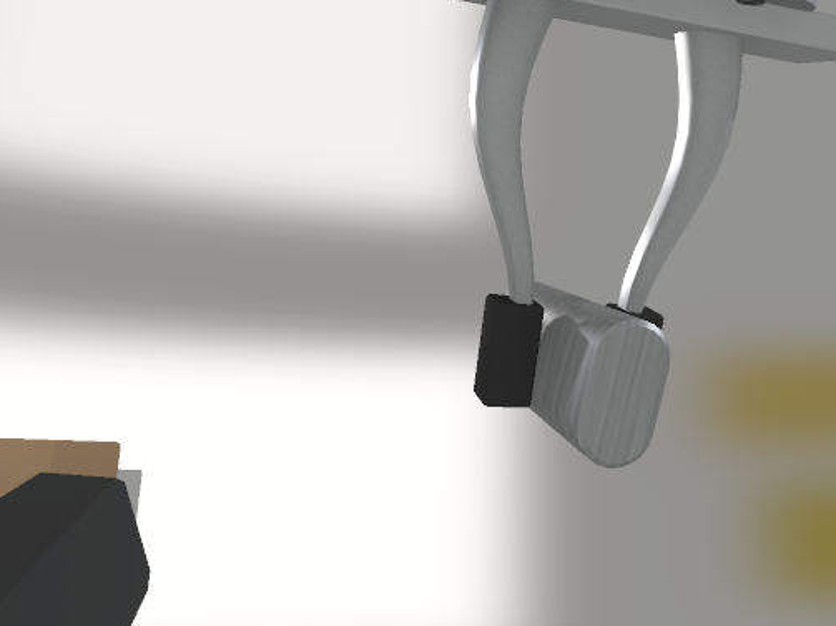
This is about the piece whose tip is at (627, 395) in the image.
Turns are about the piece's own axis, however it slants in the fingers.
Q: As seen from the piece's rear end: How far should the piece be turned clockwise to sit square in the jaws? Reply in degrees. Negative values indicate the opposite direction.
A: 7

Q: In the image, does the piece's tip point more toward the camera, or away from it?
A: Toward

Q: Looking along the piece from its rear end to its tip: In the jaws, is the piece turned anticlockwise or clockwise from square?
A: Anticlockwise

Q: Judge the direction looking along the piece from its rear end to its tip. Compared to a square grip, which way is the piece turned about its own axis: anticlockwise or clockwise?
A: Anticlockwise
